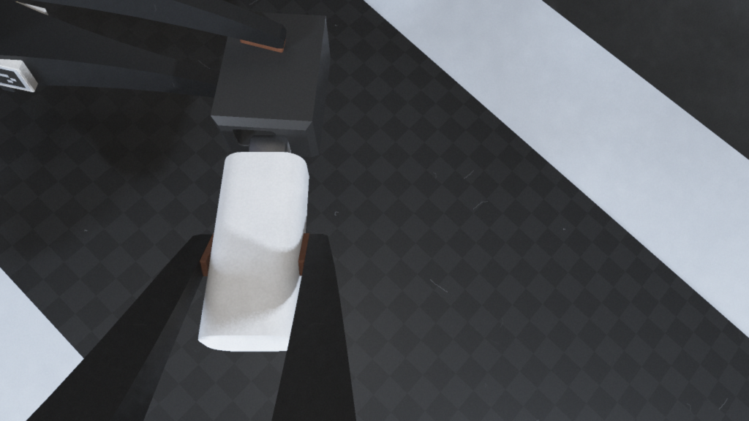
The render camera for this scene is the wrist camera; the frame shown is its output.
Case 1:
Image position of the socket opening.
[256, 138]
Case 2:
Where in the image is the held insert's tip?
[271, 142]
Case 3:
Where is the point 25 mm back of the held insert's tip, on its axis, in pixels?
[265, 200]
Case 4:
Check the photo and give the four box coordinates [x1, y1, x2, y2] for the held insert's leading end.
[252, 135, 289, 148]
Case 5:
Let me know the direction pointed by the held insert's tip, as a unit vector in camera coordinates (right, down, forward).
[0.00, -0.90, 0.44]
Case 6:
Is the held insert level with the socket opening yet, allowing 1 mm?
yes
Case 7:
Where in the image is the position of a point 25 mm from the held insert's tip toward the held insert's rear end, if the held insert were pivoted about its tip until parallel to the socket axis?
[261, 202]
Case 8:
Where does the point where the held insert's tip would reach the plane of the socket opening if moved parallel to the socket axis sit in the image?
[271, 140]
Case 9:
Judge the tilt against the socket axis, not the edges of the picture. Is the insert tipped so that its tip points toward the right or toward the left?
Its tip points toward the left.
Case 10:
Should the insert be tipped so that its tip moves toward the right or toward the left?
Its tip should move toward the right.
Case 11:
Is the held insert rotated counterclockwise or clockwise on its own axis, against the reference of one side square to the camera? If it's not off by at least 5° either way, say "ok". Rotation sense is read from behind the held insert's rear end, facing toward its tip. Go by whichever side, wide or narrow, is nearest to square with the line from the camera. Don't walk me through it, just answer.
counterclockwise
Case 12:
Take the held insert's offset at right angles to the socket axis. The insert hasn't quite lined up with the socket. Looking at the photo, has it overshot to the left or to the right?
It has overshot to the right.
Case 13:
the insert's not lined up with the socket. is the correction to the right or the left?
to the left
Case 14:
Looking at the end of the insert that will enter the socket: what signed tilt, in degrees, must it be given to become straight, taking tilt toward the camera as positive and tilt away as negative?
5.8°
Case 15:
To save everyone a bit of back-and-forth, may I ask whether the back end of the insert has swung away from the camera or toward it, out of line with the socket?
Toward
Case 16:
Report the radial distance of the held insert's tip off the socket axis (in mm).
5.9
